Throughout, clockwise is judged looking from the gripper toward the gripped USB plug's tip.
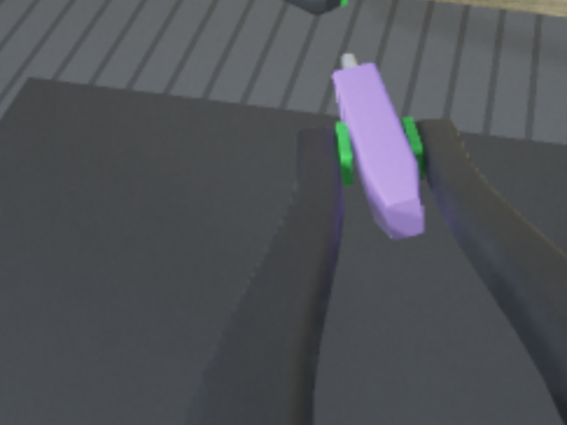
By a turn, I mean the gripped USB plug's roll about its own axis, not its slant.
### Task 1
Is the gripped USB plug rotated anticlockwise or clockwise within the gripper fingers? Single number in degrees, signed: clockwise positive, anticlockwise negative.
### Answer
-6
